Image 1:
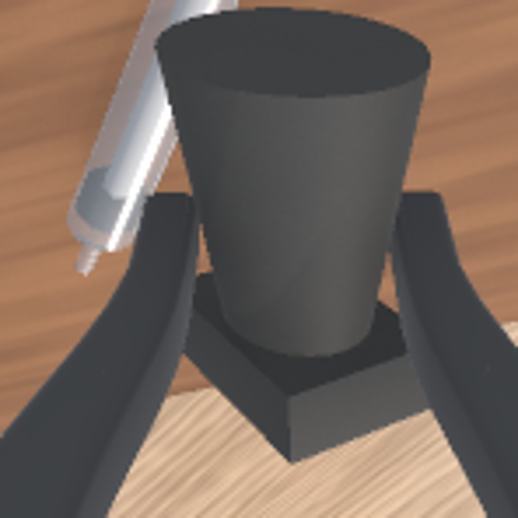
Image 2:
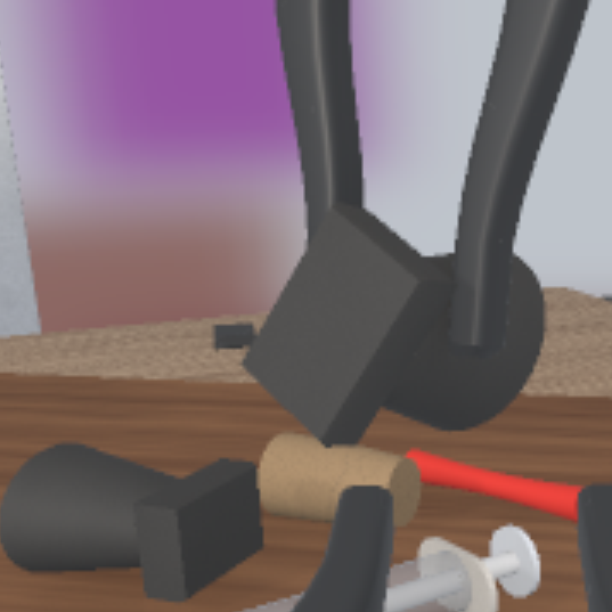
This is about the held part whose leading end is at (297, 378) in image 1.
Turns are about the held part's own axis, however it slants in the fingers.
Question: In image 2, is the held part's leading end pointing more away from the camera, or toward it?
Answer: toward
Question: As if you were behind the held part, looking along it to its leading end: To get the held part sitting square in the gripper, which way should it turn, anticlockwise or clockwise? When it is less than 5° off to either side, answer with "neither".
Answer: clockwise
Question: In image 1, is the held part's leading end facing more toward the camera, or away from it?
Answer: away
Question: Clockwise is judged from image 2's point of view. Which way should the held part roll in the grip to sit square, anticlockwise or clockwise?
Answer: anticlockwise
